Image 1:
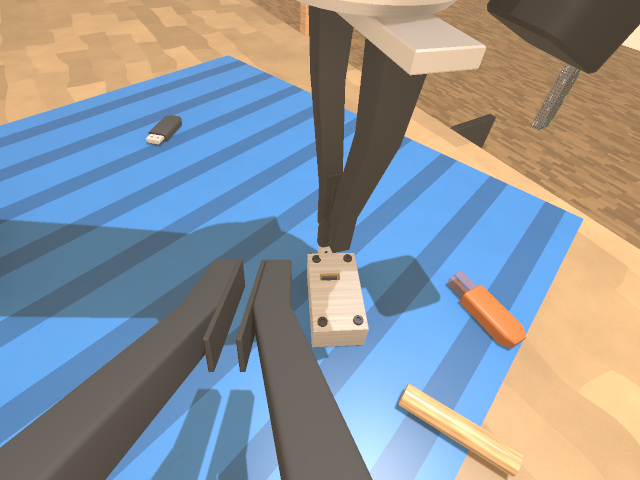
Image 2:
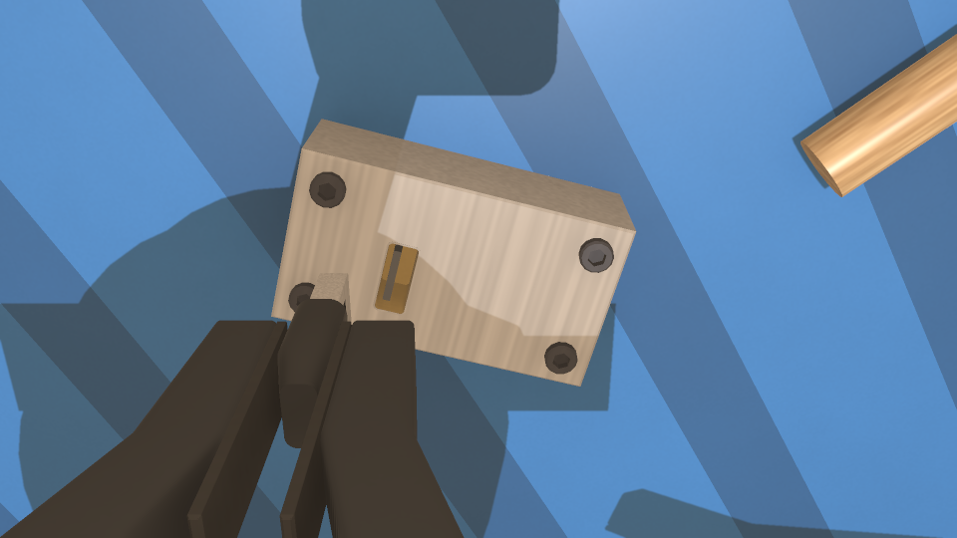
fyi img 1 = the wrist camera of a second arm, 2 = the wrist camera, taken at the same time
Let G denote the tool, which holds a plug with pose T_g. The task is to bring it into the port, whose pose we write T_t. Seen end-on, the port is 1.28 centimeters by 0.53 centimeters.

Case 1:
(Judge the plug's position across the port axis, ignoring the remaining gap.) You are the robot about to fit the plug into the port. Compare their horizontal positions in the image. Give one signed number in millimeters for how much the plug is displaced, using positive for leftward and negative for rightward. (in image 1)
+3 mm
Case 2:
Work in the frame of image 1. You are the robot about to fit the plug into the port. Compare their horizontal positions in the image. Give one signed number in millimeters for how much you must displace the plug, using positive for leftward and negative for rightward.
-3 mm
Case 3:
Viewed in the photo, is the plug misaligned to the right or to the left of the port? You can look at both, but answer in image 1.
Left
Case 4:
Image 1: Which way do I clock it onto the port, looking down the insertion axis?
Clockwise
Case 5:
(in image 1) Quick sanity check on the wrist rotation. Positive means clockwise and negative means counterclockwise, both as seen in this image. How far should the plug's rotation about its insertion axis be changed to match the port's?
15°
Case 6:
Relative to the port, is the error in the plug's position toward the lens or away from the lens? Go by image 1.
Away from the lens
